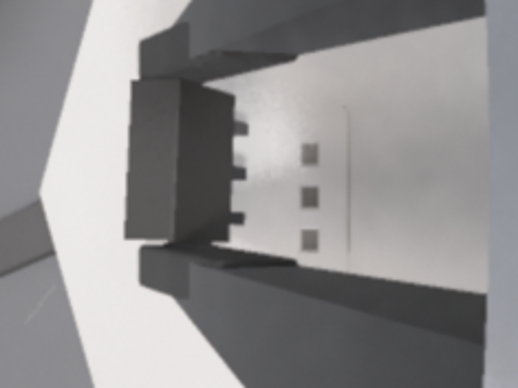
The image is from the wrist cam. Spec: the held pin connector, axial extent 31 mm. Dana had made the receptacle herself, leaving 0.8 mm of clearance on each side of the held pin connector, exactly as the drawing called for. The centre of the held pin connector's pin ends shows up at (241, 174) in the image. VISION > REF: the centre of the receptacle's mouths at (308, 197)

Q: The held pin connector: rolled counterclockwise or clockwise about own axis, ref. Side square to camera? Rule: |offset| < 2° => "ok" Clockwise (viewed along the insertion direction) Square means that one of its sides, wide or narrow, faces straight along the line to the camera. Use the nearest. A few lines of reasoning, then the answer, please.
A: Across its tip, its midline runs from (239, 225) to (242, 123)
Square to the camera, that would run from (232, 224) to (249, 123)
So it's rolled about 8° counterclockwise
So: Counterclockwise
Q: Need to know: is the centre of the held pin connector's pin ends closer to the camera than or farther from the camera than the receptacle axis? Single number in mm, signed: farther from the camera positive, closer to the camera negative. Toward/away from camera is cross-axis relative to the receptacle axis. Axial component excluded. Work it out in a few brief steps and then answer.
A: Tip at (241, 174), receptacle at (308, 197)
Gap along the axis ≈ 12.9 mm
Pushed straight in, it lands at (281, 174)
Its miss has a component of 26.3 px farther from the camera
Scale that way ≈ 4.41 px/mm
Offset = 26.3 / 4.41 = 6.0 mm
So: +6.0
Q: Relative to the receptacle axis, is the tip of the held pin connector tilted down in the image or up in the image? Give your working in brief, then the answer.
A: Tip at (241, 174)
30 mm back along its center line: (153, 159)
If it were straight, that would be at (126, 174)
The difference has a component of 13.7 px up in the image
At about 6.45 px/mm, that's 13.7 / 6.45 = 2.1 mm
Its rear end leans asin(2.1 / 30) = 4° that way, so its tip points down in the image
So: Down
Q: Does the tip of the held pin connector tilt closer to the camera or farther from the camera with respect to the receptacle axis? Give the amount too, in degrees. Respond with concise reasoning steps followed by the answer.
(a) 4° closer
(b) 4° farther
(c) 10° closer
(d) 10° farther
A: If it were straight, the held pin connector would be seen about 37° from end-on
It's seen about 27° from end-on
Its rear end leans 37 - 27 = 10° closer to the camera, so its tip points farther from the camera
So: d
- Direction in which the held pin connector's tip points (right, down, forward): [0.55, 0.07, 0.83]
